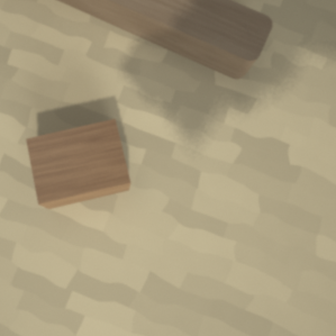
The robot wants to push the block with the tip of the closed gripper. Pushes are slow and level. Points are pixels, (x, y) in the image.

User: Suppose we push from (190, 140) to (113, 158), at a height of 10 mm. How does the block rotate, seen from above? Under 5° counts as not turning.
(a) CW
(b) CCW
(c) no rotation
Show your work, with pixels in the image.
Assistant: In the image, it goes mostly left.
The center of mass is at (80, 166).
The push's line passes through the center of mass.
Pushing left, through the center of mass, slides it with almost no turn.
Answer: c
